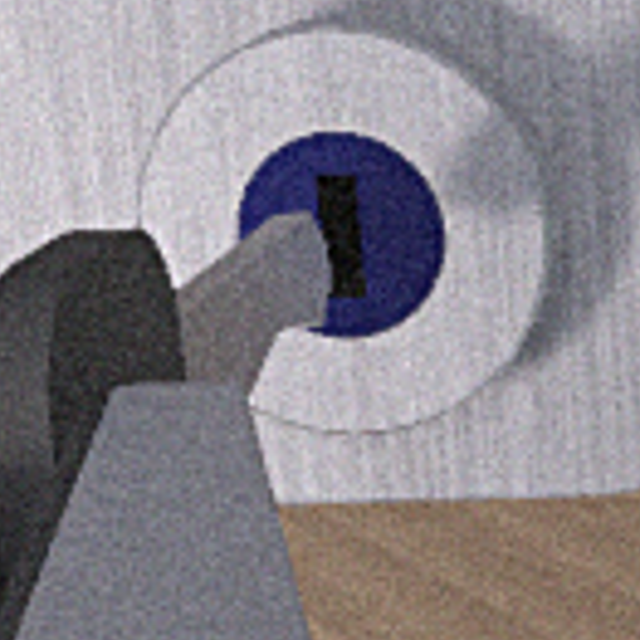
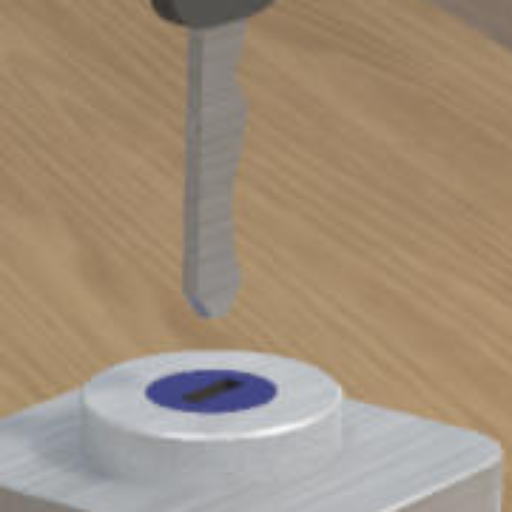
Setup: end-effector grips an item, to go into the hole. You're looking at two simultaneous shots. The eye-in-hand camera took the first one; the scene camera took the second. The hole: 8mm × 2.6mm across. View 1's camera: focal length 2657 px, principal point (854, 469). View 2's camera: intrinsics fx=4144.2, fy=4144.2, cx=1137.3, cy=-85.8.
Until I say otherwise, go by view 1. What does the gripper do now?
It's lined up and straight, so slide it straight in.
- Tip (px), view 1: (312, 264)
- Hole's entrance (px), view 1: (341, 236)
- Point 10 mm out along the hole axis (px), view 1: (303, 268)
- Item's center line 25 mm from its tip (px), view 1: (194, 366)
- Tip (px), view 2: (213, 314)
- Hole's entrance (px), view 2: (211, 391)
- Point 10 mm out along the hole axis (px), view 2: (213, 298)
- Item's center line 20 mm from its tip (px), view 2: (217, 127)
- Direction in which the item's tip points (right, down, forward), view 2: [-0.07, 0.97, 0.22]
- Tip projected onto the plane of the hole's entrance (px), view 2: (211, 390)
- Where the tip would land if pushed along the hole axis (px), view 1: (342, 237)
